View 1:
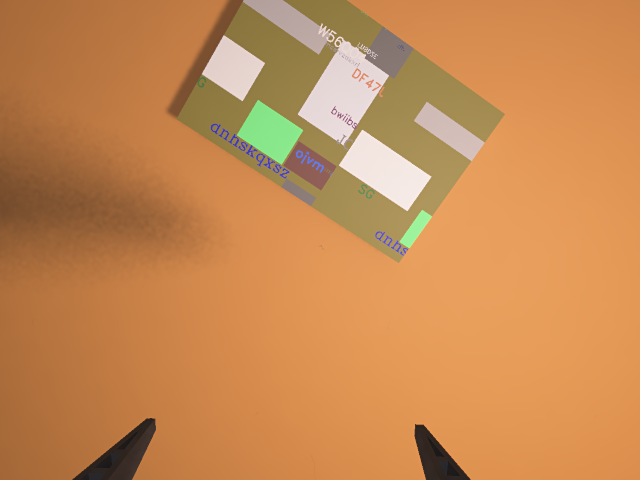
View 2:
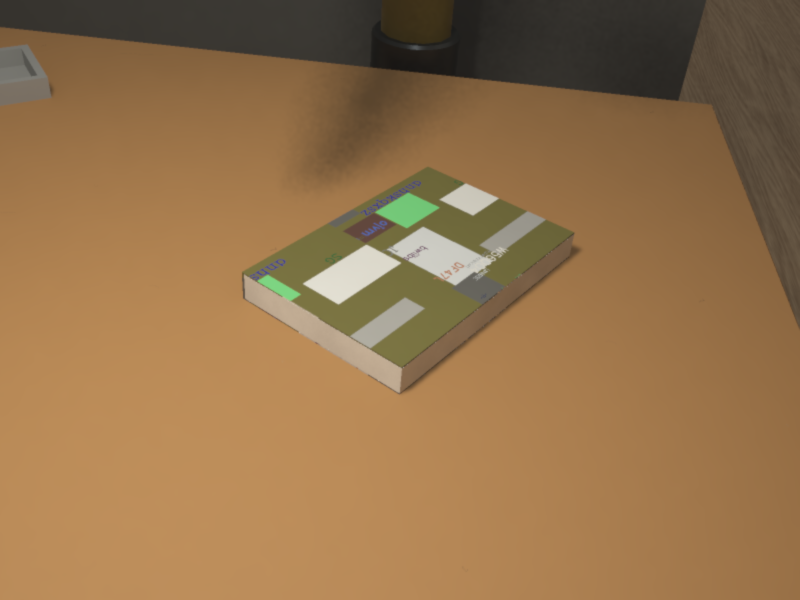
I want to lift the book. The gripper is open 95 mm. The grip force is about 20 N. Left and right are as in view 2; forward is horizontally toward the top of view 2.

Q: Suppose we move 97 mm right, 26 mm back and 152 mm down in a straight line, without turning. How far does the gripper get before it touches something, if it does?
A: All the way
